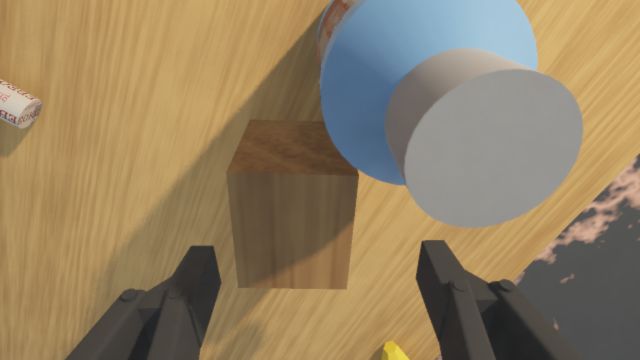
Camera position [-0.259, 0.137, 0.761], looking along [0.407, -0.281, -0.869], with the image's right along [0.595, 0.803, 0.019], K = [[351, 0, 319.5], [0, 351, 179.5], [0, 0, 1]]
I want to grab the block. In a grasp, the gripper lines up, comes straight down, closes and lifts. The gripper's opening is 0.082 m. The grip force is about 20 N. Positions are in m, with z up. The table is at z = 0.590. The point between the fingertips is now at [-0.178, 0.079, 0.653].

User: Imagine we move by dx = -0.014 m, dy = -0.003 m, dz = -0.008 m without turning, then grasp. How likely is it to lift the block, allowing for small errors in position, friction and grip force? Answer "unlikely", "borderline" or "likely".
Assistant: borderline

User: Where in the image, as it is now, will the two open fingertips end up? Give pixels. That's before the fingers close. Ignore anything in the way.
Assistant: [194, 235] and [391, 230]

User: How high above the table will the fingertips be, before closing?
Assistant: 0.055 m

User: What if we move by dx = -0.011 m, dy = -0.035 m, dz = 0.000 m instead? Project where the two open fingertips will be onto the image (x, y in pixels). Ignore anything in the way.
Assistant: [139, 288] and [332, 283]

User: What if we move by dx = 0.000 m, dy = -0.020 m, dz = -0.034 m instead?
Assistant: [205, 236] and [366, 232]
